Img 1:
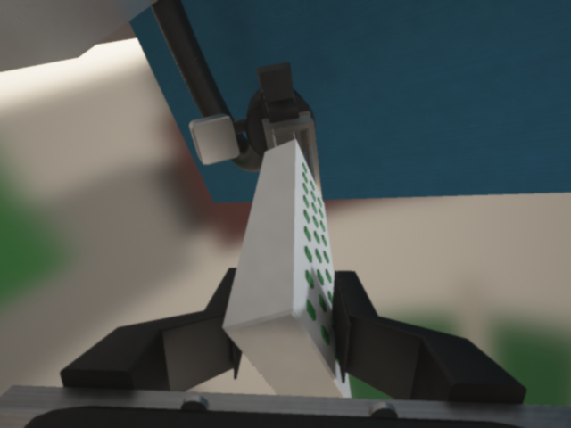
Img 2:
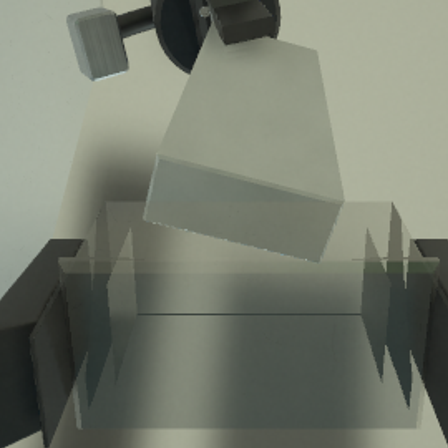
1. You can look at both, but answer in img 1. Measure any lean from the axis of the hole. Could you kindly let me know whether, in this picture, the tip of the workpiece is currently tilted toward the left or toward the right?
The tip is tilted toward the right.
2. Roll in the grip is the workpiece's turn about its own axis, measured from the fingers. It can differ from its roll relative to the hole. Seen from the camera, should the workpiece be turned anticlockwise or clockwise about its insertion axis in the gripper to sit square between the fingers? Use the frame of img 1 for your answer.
Clockwise
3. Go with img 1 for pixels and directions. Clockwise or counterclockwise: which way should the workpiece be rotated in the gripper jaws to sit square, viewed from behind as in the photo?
Clockwise
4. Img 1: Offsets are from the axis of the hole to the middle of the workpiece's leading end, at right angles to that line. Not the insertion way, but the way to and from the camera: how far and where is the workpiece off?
2 mm too close to the camera
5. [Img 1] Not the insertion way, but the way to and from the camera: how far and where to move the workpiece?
2 mm farther from the camera
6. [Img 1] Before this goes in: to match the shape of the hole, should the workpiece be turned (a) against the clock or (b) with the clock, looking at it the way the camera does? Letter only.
b
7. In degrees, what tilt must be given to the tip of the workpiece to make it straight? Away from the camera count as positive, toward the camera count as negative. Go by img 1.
+2°
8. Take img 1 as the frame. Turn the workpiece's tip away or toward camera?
away
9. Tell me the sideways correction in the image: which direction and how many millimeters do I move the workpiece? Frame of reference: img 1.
Right, 2 mm
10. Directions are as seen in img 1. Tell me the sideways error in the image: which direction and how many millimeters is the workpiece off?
Left, 2 mm
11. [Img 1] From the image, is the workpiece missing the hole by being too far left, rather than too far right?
Yes
